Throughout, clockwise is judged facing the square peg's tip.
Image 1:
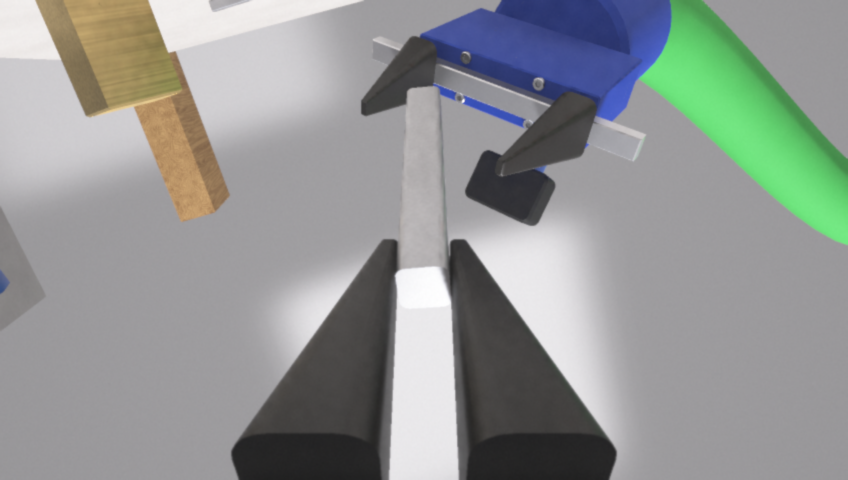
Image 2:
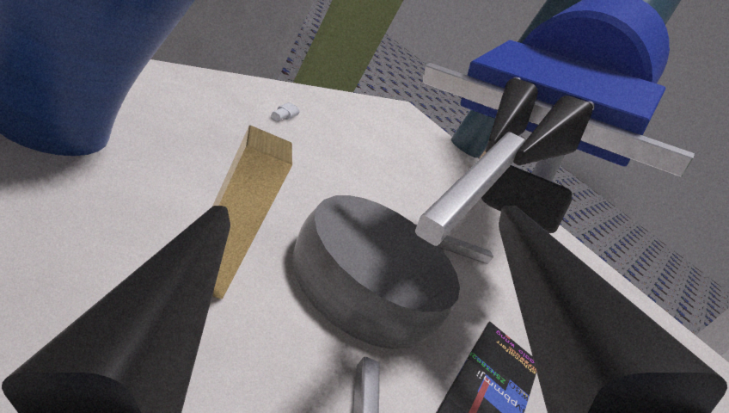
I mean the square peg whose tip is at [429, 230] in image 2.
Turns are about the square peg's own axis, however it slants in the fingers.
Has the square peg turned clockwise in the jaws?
yes
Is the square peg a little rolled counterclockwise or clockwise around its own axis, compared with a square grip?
clockwise
